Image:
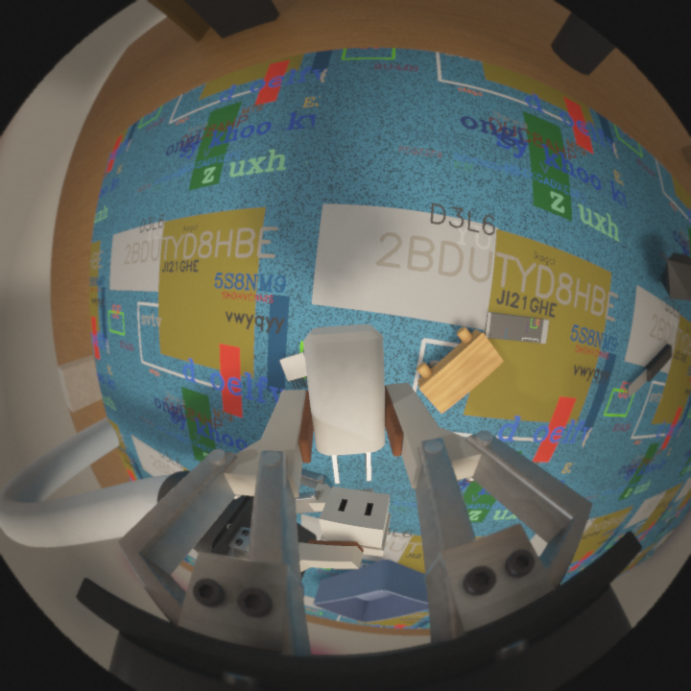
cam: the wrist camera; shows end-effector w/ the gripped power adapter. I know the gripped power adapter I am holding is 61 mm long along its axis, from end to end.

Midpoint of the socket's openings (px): (355, 507)
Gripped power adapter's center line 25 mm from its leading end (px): (349, 427)
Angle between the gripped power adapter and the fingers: 99°
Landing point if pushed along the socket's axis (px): (354, 510)
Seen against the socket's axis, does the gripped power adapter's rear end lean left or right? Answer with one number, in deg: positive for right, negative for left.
-1
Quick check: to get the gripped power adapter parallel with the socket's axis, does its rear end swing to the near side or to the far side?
Near side
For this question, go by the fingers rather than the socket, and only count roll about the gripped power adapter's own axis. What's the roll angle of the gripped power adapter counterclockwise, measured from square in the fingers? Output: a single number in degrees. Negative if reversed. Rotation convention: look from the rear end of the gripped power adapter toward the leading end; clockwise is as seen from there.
0
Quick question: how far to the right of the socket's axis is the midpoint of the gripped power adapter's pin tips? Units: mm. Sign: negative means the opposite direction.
-0.7
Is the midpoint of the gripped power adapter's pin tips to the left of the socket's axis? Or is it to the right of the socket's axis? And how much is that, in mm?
0.7 mm left
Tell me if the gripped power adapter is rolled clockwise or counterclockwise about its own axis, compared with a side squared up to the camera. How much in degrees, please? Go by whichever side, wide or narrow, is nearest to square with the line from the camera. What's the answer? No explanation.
1° counterclockwise
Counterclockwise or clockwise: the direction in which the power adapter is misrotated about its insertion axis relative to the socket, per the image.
counterclockwise
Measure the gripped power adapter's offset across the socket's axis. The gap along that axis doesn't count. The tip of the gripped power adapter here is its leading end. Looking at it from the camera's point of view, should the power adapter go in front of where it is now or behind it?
behind
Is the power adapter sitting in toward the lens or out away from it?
in
